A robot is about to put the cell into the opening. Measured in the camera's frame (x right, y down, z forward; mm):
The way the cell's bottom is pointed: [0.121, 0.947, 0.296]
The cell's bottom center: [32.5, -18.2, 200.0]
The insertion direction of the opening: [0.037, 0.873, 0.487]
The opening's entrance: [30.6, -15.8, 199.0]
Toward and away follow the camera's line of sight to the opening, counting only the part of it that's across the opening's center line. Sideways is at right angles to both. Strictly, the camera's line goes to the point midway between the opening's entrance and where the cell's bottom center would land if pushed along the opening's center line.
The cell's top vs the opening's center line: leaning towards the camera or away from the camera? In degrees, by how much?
11° away
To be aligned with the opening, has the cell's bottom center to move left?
Yes
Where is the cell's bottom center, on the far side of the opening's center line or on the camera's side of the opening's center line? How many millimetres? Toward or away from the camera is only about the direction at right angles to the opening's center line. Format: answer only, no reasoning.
2.3 mm to the far side
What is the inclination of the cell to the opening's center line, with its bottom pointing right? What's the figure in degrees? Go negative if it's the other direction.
7
